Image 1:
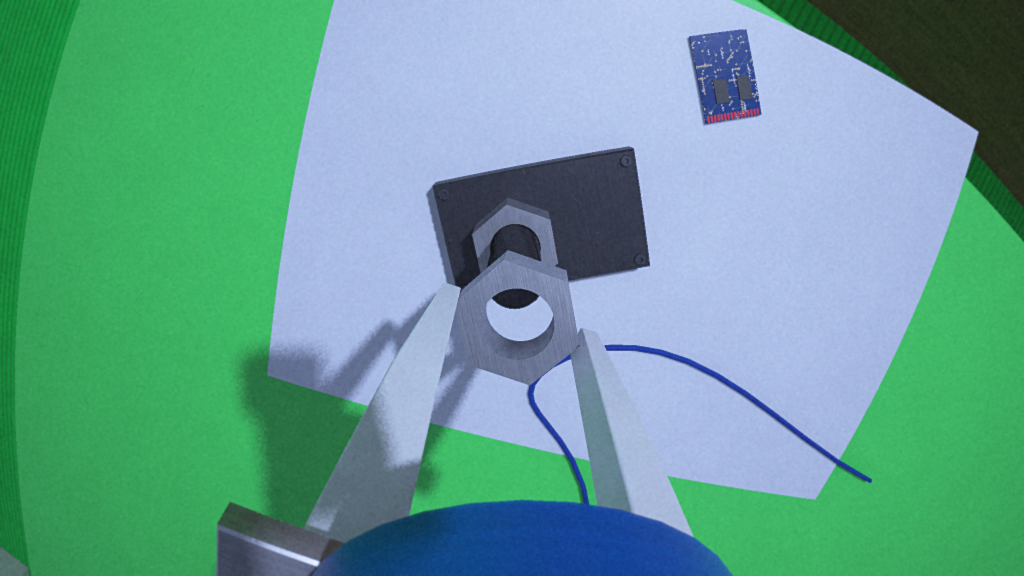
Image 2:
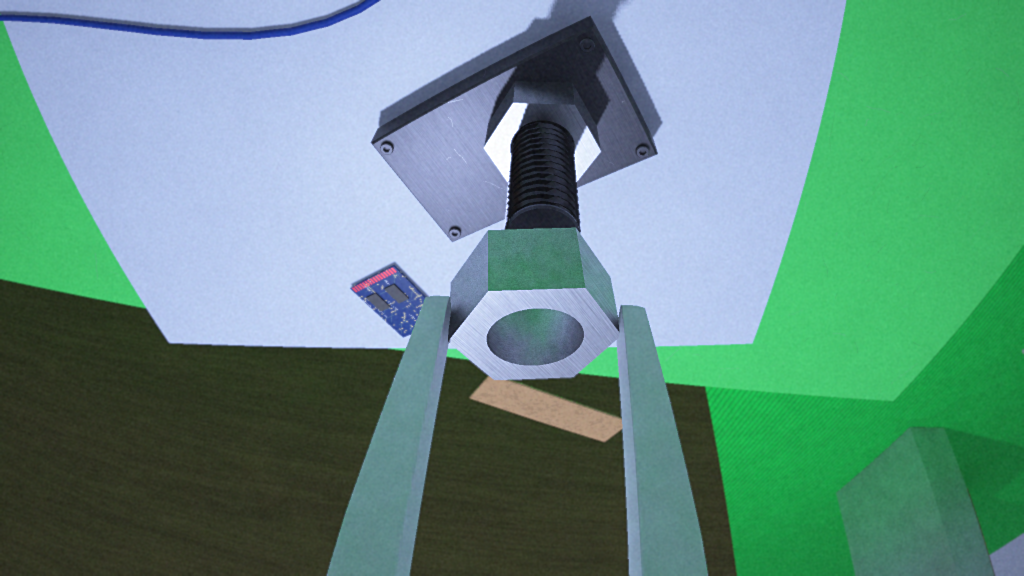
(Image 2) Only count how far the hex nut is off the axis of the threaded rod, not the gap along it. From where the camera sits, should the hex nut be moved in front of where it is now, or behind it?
behind
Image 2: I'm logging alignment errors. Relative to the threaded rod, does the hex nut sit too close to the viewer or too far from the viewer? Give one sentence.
It sits too close to the viewer.
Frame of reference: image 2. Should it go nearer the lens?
No
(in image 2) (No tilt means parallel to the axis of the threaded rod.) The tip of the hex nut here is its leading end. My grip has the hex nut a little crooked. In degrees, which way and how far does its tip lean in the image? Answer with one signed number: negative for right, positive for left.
4°
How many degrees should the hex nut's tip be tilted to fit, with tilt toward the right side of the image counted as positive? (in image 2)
4°
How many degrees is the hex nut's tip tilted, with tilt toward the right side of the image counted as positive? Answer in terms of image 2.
-4°
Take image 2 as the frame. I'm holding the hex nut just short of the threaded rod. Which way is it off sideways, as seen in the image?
Left.
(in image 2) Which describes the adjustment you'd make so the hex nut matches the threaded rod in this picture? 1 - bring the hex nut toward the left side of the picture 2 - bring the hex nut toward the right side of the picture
2
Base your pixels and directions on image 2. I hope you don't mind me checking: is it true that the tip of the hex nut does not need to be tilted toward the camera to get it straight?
Yes
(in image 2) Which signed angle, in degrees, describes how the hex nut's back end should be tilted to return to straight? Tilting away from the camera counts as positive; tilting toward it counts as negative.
-5°
